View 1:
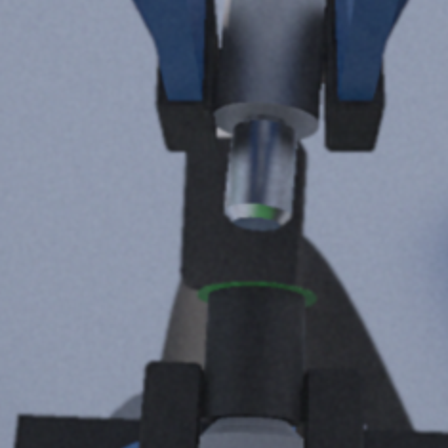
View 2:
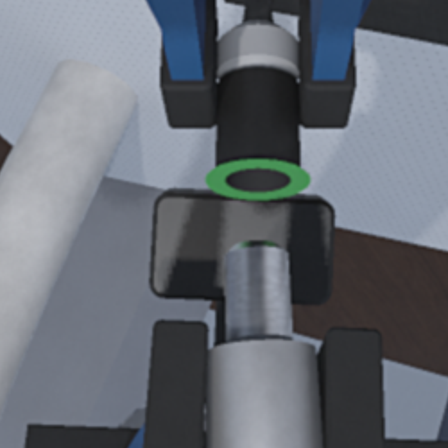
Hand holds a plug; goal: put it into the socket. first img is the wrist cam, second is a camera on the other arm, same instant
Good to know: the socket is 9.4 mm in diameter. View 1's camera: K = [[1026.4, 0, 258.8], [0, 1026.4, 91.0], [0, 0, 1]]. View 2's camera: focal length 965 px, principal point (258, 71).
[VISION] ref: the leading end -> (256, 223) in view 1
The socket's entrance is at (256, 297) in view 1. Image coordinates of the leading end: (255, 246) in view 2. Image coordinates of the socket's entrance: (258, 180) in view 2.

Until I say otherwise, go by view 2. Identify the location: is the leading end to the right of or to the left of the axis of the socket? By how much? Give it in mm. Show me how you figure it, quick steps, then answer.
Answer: Leading end at (255, 246), socket at (258, 180)
Gap along the axis ≈ 9.6 mm
Pushed straight in, it lands at (255, 180)
Its miss has a component of 2.5 px to the left
Scale that way ≈ 7.07 px/mm
Offset = 2.5 / 7.07 = 0.4 mm
Answer: 0.4 mm left
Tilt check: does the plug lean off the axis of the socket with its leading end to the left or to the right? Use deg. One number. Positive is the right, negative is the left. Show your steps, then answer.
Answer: Leading end at (255, 246)
20 mm back along its center line: (262, 399)
If it were straight, that would be at (255, 398)
The difference has a component of 7.5 px to the right
At about 7.86 px/mm, that's 7.5 / 7.86 = 1.0 mm
Its tail end leans asin(1.0 / 20) = 3° that way, so its leading end points to the left
Answer: -3
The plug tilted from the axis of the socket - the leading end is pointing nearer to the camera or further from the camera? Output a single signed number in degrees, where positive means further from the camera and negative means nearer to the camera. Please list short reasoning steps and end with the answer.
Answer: If it were straight, the plug would be seen about 72° from end-on
It's seen about 74° from end-on
Its tail end leans 74 - 72 = 2° further from the camera, so its leading end points nearer to the camera
Answer: -2
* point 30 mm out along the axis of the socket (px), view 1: (264, 82)
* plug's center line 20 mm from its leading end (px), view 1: (269, 82)
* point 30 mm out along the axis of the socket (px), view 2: (258, 401)
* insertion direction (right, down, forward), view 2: [0.00, -0.88, 0.48]
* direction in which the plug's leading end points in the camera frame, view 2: [-0.05, -0.89, 0.45]
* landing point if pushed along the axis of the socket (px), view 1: (254, 297)
